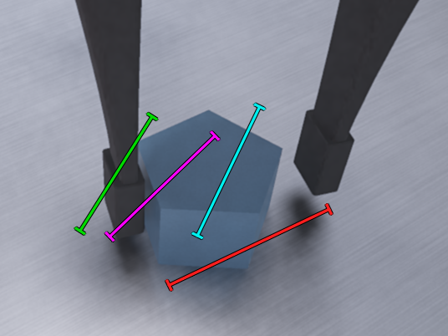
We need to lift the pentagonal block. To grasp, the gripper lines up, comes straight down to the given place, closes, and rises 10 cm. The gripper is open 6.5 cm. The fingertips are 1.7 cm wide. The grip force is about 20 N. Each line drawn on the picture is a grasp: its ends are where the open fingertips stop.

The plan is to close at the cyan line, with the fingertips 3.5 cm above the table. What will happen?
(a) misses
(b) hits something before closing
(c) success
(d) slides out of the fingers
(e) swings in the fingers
a
